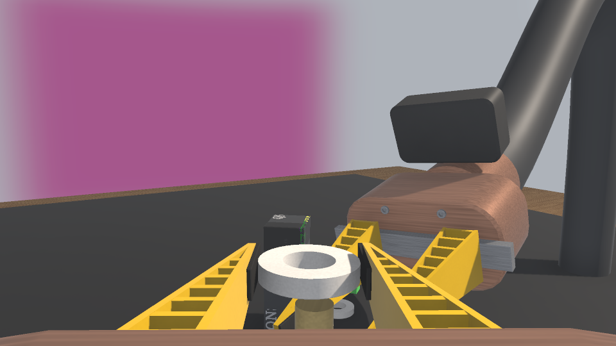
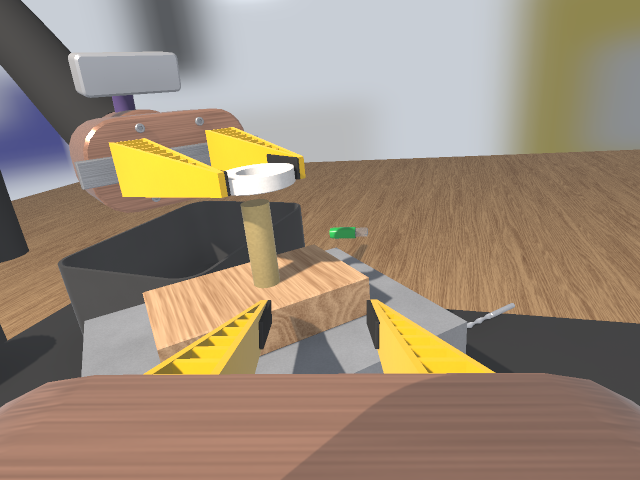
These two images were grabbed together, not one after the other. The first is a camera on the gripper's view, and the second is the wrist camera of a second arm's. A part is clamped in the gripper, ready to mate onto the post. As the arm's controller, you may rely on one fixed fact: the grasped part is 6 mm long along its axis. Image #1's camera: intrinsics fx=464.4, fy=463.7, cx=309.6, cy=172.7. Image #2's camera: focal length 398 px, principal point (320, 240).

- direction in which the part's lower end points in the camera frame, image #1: [-0.02, 0.99, 0.15]
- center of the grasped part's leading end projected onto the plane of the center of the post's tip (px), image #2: (260, 202)
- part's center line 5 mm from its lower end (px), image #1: (309, 263)
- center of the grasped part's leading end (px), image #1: (308, 278)

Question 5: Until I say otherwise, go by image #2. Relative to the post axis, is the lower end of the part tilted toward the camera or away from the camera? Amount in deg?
0 degrees
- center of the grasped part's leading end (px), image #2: (257, 185)
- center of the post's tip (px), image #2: (254, 202)

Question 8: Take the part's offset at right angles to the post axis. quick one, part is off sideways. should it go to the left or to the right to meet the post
to the left

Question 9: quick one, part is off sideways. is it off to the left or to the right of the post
to the right
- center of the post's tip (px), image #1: (314, 303)
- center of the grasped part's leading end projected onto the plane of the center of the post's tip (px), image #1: (308, 301)
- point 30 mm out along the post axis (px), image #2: (243, 130)

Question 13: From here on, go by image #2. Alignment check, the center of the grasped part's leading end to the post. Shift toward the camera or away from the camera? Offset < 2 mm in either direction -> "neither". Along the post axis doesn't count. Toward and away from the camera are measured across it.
neither
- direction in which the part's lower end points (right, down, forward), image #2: [0.10, 0.93, 0.36]
